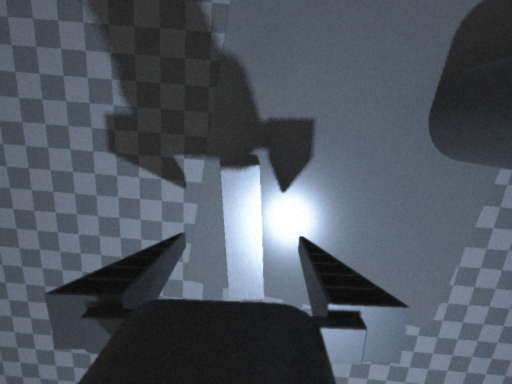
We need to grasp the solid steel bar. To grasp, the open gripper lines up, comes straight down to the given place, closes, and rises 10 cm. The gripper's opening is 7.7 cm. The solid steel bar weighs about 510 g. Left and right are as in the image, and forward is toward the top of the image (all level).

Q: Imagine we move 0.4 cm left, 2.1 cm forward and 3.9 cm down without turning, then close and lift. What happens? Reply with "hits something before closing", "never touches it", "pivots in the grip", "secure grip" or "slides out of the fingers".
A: never touches it

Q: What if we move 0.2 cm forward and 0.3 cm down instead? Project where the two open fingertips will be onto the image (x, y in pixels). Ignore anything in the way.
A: (186, 234) and (297, 238)

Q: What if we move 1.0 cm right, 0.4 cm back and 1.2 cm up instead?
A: (196, 253) and (316, 257)
